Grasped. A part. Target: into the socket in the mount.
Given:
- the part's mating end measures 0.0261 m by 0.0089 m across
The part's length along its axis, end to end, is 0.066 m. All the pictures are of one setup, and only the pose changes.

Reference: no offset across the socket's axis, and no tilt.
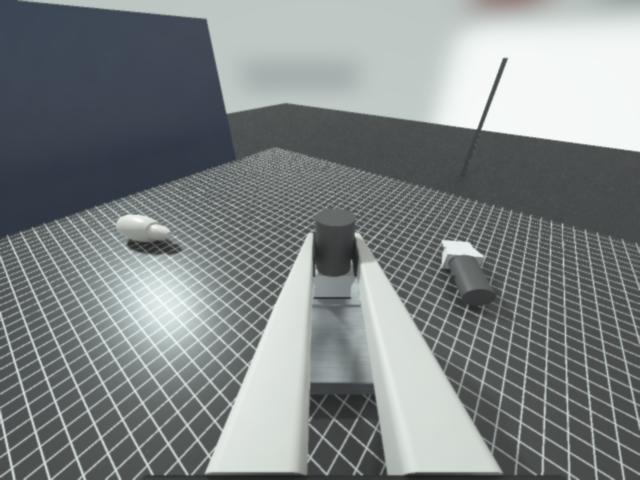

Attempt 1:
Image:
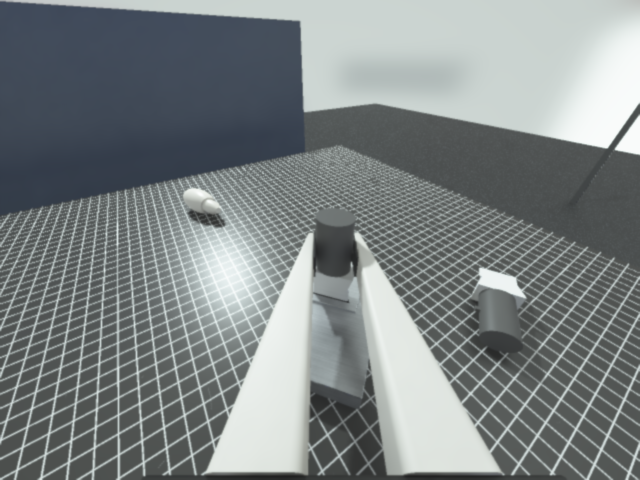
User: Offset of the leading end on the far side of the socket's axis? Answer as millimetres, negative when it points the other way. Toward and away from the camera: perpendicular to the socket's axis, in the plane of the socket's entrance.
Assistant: 0

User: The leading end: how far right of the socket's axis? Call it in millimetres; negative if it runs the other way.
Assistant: 0

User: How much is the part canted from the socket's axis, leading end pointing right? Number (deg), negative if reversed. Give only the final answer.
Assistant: 0

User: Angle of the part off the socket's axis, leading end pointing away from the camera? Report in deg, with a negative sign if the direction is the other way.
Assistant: 0
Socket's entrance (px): (332, 292)
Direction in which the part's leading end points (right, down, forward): [0.00, 0.79, 0.61]

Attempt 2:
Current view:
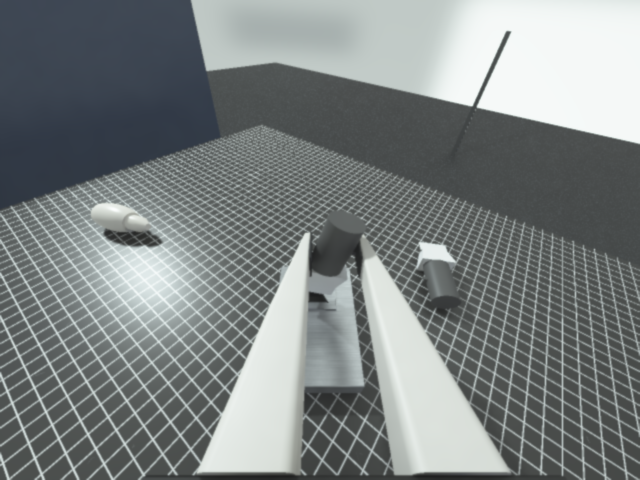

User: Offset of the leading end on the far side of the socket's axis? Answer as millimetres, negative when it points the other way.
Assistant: 1

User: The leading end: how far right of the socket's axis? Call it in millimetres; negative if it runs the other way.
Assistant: 3

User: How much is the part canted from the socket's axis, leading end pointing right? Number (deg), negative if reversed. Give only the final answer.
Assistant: -14

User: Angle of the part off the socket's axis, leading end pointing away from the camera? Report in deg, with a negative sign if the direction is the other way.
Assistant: -2
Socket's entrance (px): (310, 296)
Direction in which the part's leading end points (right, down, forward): [-0.30, 0.70, 0.64]

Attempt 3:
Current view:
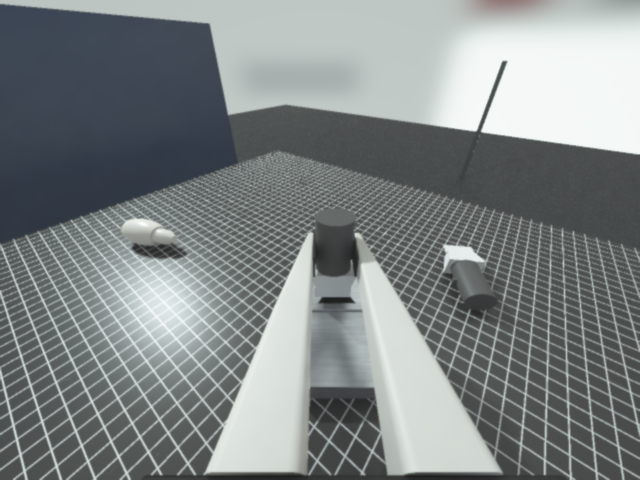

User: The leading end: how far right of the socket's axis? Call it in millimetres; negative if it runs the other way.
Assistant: -3

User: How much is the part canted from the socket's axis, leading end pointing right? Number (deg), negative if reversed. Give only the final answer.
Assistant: 0

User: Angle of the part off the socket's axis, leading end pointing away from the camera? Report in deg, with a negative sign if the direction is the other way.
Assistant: 0
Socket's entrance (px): (336, 298)
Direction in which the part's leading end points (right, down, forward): [0.00, 0.79, 0.61]

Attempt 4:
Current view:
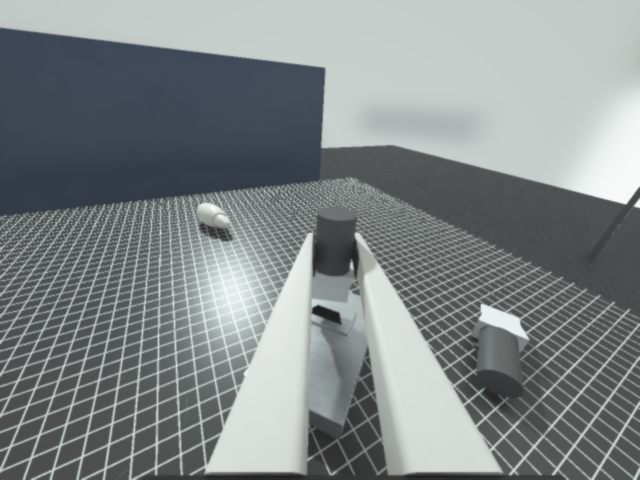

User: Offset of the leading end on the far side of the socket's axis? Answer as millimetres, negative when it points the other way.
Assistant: 5

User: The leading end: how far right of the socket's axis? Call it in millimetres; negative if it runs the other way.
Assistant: 1

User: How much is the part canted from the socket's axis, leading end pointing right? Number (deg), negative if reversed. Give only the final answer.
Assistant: 0

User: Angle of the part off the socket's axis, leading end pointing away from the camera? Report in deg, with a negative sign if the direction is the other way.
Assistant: 0
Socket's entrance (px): (325, 313)
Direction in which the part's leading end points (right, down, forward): [-0.05, 0.86, 0.51]

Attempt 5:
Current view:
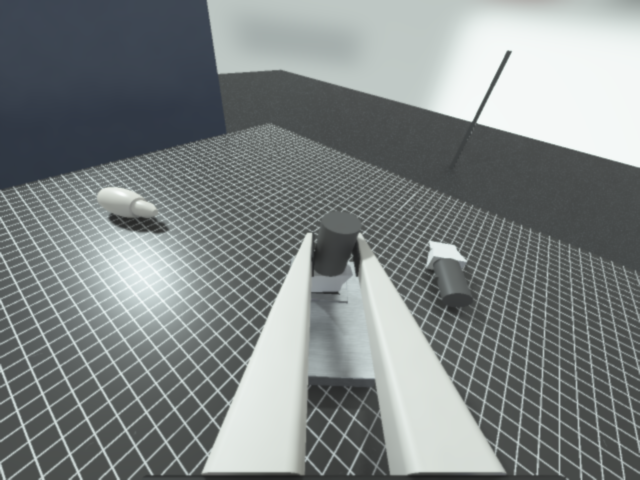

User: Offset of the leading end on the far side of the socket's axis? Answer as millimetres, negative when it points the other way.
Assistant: 0

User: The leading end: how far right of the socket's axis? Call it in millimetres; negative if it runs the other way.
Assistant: 0

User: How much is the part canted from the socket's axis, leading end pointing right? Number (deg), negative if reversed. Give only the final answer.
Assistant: -4

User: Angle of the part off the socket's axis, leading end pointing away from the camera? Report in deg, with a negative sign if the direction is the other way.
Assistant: 2
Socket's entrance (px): (321, 287)
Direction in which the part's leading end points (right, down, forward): [-0.16, 0.70, 0.70]

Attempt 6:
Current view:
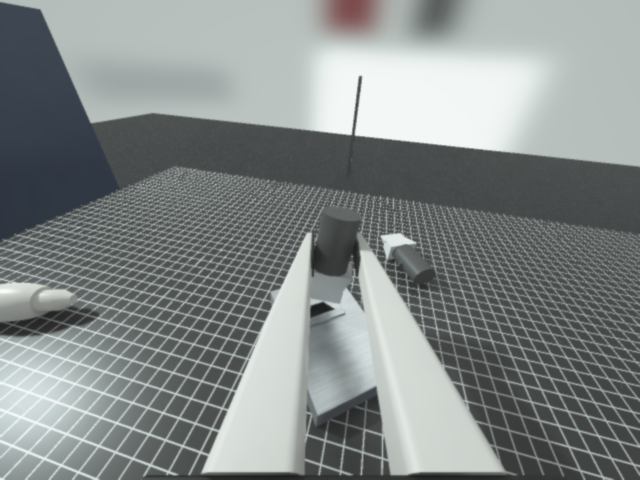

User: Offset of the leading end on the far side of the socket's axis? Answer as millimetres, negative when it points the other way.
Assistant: 3

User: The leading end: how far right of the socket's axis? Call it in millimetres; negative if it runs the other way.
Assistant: 4

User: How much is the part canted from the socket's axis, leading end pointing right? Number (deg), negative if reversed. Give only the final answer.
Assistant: -6

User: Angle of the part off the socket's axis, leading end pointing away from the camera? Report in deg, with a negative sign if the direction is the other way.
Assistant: -5
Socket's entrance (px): (315, 309)
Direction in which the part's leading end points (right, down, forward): [-0.17, 0.85, 0.49]

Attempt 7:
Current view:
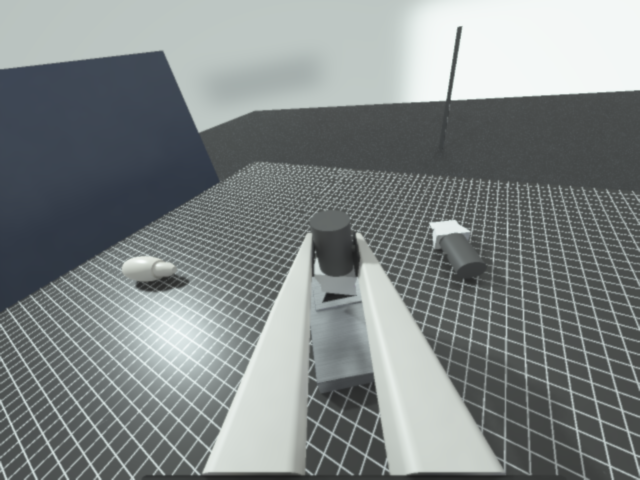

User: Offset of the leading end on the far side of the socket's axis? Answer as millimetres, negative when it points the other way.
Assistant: -5

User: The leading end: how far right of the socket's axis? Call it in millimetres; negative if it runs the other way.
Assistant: 2

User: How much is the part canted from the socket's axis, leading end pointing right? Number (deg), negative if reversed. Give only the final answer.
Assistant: 0

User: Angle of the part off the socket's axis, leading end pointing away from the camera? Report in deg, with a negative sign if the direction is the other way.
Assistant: 4
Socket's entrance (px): (338, 294)
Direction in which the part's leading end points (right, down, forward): [0.14, 0.73, 0.67]
